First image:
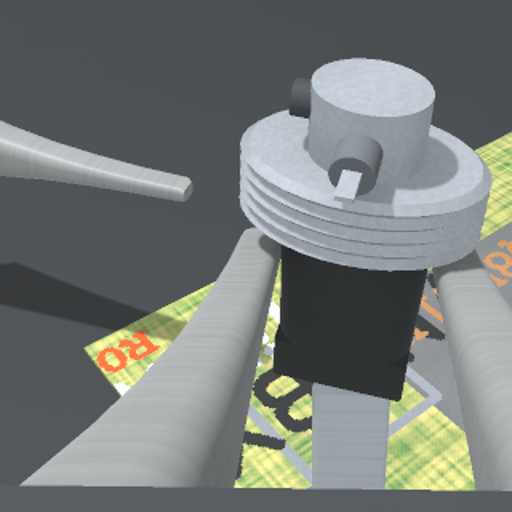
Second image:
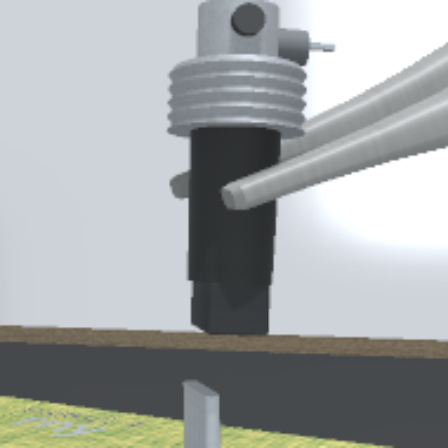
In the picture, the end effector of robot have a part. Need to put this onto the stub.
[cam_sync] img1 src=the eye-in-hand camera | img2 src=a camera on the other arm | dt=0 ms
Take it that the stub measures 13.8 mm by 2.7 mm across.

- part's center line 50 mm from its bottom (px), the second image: [238, 34]
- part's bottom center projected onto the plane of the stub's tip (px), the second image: [227, 388]
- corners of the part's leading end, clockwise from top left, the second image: [189, 324], [245, 325], [268, 336], [206, 334]
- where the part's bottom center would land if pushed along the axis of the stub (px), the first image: [340, 407]
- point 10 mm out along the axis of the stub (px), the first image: [352, 346]
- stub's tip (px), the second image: [201, 388]

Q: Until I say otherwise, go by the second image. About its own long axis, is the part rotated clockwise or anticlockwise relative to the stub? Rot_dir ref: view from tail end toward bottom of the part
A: clockwise
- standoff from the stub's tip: 10.1 mm

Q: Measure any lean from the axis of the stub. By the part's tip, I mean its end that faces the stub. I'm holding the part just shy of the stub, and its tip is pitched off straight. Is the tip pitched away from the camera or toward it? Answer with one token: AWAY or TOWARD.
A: TOWARD

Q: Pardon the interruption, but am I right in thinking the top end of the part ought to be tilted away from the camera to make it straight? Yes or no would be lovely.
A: No
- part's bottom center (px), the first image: [341, 364]
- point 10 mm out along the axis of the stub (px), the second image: [200, 330]
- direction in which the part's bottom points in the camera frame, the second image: [-0.04, 1.00, 0.08]

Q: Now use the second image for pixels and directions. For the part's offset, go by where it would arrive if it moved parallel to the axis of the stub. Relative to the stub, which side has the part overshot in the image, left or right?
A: Right

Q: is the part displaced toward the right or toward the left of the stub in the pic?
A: toward the right

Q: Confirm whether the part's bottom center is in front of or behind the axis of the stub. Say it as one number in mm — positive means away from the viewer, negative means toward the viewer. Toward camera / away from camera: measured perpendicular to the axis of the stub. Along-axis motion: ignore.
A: -0.3
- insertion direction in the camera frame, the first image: [-0.01, 0.88, 0.47]
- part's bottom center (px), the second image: [227, 329]

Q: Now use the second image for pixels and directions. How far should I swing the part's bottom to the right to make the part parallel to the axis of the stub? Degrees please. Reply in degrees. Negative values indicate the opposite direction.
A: +3

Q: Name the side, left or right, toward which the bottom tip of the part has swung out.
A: left
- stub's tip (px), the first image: [351, 388]

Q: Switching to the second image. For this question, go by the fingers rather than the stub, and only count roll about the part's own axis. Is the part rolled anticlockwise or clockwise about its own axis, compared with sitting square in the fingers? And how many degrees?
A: clockwise, 11°
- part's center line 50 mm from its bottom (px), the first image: [369, 115]

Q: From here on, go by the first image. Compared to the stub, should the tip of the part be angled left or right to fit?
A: Right.
